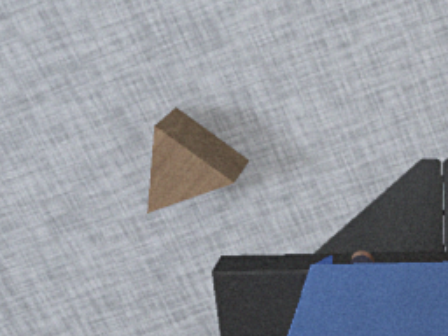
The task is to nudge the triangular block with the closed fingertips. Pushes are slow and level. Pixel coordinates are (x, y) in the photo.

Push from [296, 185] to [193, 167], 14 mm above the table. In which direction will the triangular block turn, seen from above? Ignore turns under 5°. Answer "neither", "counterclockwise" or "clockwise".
neither
